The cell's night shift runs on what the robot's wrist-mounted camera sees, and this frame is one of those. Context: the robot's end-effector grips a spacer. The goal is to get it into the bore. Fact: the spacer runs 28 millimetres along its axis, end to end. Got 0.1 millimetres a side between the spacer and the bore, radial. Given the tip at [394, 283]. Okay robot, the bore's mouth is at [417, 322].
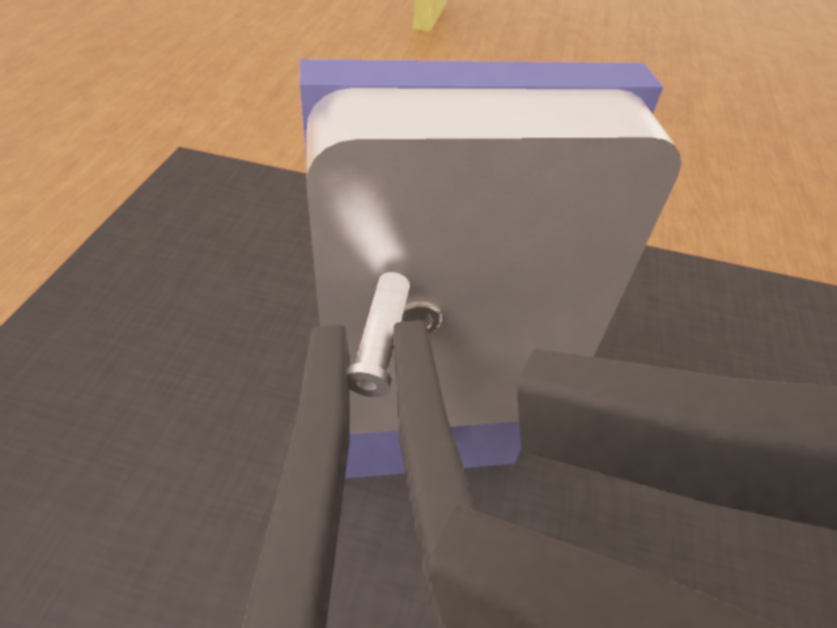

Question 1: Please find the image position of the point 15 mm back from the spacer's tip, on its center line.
[380, 334]

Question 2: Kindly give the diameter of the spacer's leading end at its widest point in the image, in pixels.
30

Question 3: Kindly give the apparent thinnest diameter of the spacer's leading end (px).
19

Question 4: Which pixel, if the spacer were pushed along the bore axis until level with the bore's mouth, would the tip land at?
[393, 279]

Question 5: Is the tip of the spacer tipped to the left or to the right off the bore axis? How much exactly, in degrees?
17° right

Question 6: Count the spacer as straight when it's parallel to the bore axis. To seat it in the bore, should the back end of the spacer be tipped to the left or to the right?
right

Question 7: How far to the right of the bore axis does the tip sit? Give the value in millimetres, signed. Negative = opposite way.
-4.2

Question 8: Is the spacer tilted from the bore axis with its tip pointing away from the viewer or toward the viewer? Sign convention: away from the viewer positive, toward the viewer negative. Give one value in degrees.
-2

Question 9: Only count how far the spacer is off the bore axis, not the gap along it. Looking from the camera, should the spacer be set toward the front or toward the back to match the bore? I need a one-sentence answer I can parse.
It should be set toward the back.

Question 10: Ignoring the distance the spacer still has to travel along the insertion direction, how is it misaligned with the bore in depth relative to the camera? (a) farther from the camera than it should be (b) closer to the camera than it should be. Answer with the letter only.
b

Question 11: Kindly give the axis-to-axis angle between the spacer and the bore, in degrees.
17
